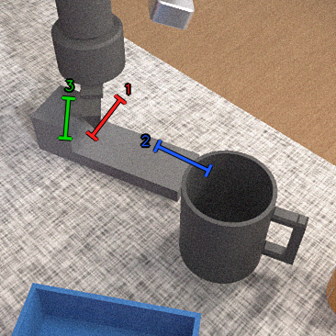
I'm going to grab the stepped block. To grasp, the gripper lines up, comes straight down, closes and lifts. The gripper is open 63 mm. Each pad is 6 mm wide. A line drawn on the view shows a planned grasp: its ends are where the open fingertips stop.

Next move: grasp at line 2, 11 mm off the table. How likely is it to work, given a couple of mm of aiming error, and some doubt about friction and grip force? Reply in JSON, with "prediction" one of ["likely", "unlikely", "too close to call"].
{"prediction": "unlikely"}
